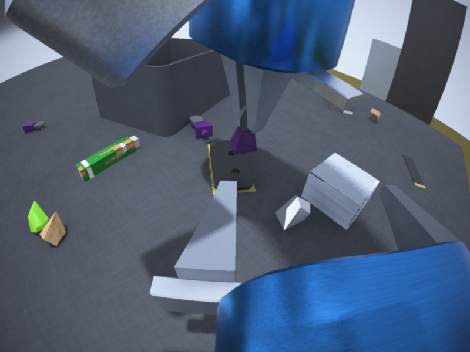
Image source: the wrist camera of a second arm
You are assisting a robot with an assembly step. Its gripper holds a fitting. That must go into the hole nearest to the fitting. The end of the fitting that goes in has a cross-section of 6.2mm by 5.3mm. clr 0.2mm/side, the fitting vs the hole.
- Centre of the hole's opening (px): [235, 171]
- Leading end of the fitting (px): [242, 151]
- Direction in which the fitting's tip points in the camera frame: [-0.10, 0.57, 0.82]
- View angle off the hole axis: 43°
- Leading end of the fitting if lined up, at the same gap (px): [237, 155]
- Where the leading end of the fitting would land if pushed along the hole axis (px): [240, 167]

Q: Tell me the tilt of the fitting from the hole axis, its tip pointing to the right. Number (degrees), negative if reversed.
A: -2

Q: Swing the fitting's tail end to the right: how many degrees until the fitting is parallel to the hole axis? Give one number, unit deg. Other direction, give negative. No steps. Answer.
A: -2

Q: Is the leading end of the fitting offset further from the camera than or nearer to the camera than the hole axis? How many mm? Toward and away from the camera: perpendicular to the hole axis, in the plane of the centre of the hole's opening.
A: Further, 4.8 mm

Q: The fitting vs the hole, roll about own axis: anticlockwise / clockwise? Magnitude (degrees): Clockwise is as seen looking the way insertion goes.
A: Can't tell exactly from this view: probably between 13° clockwise and 25° anticlockwise. A closer look or another angle would help.

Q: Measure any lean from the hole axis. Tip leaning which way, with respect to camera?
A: Away from the camera.
